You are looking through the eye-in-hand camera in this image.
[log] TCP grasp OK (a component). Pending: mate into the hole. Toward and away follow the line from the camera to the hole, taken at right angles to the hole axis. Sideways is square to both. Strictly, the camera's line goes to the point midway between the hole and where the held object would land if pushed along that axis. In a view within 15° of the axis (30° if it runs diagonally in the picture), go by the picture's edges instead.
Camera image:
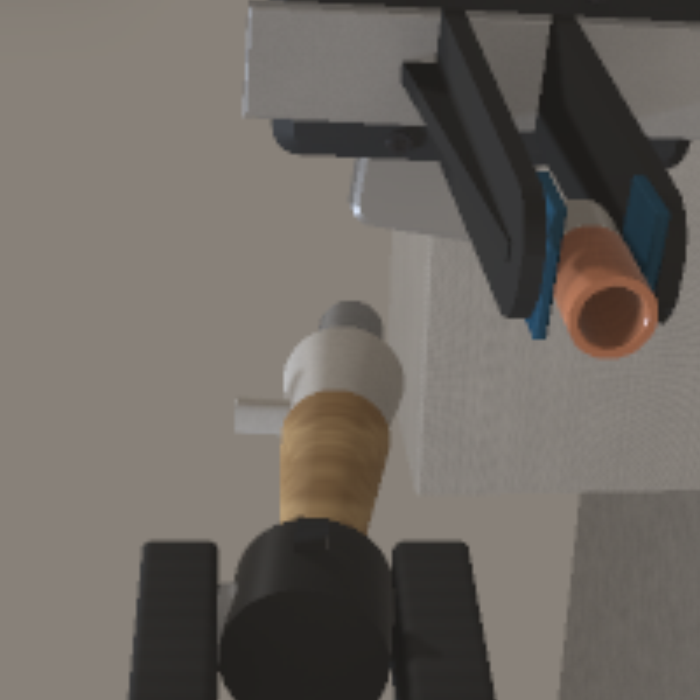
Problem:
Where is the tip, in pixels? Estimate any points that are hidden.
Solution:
(351, 329)

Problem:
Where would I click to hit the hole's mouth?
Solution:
(613, 318)

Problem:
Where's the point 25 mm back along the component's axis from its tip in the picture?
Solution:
(340, 408)

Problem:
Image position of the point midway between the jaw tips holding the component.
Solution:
(304, 590)

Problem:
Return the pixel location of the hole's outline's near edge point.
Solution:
(605, 289)

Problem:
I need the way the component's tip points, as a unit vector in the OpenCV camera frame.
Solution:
[0.11, -0.48, 0.87]

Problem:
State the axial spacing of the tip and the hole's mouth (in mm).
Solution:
2.6

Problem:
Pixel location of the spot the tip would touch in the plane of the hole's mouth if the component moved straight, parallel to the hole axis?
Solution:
(350, 321)

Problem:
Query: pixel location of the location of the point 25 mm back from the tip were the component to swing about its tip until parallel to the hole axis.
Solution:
(365, 417)

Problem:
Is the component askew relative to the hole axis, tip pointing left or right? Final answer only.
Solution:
Right

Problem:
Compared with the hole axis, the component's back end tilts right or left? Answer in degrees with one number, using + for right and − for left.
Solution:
-6

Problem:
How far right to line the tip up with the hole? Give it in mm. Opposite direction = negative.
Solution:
33.5

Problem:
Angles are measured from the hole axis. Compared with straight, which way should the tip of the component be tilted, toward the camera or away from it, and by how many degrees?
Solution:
Toward the camera, 5°

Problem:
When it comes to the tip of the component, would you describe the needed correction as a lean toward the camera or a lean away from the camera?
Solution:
Toward
